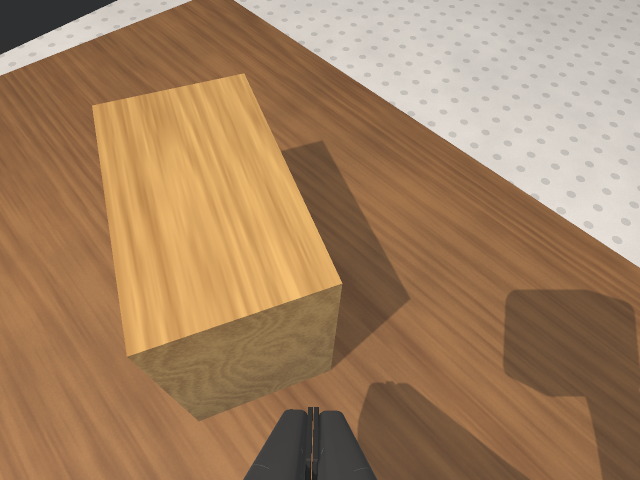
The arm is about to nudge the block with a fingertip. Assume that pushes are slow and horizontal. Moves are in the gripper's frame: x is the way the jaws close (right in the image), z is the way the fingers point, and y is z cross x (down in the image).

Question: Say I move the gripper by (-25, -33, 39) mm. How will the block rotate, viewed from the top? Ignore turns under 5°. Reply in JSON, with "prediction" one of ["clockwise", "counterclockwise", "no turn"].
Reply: {"prediction": "no turn"}
